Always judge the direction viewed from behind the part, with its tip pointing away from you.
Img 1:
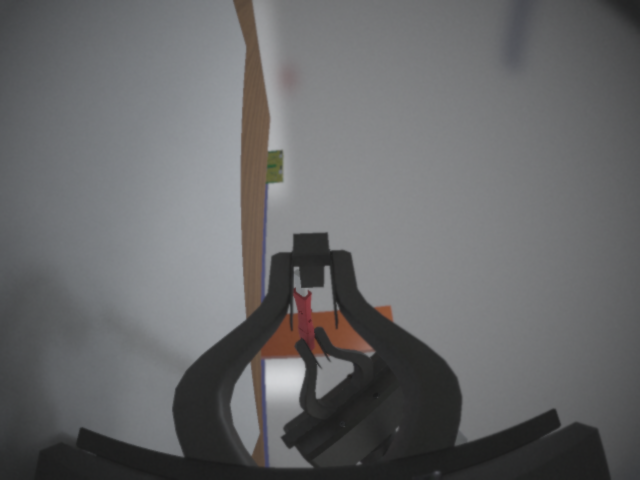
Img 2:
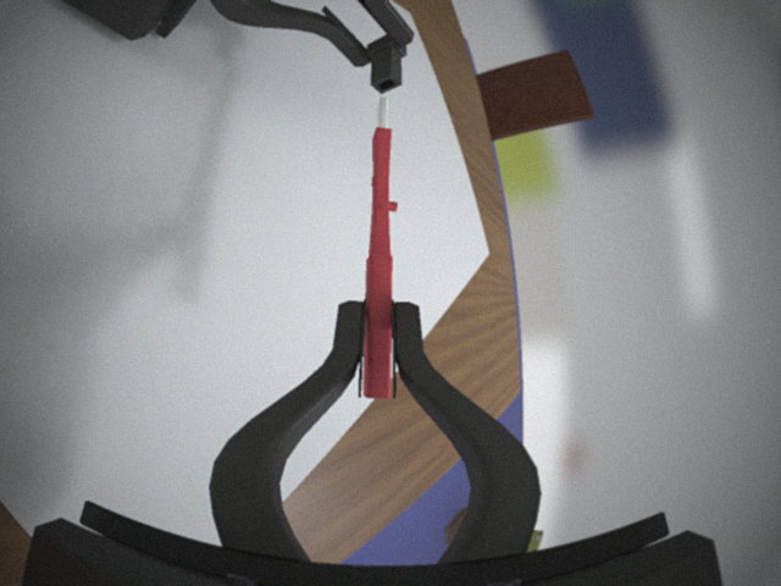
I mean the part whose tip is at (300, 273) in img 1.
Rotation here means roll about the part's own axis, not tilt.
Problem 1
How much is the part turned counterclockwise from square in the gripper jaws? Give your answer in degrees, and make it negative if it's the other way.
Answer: -12
